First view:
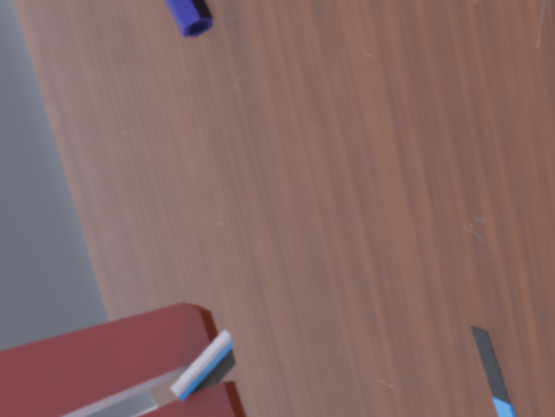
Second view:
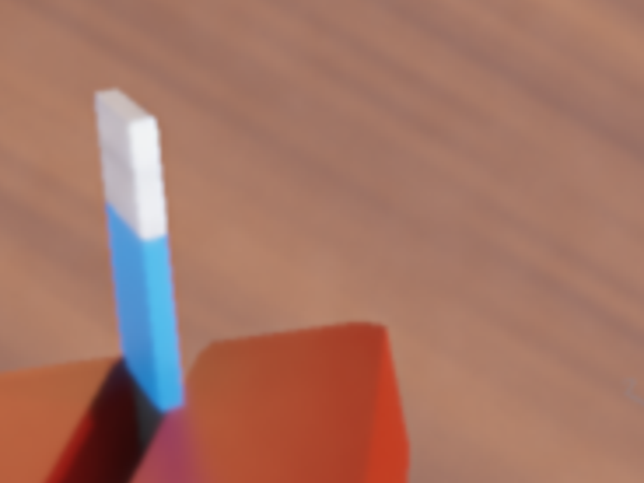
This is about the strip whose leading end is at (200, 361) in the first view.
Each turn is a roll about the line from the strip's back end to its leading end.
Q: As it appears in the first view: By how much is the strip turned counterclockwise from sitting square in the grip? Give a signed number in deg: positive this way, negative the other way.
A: 27
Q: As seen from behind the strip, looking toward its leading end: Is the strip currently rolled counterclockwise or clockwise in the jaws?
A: Clockwise
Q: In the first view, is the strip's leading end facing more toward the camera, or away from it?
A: Toward
